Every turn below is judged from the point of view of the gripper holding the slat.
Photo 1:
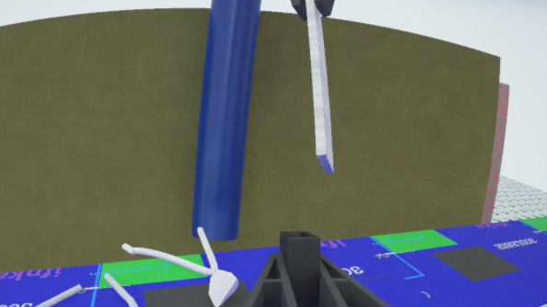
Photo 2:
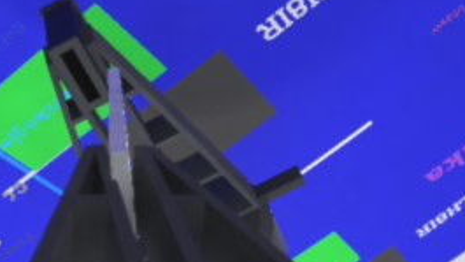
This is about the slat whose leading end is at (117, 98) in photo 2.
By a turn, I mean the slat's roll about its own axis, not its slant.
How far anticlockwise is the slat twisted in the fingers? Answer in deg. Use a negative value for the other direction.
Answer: 9
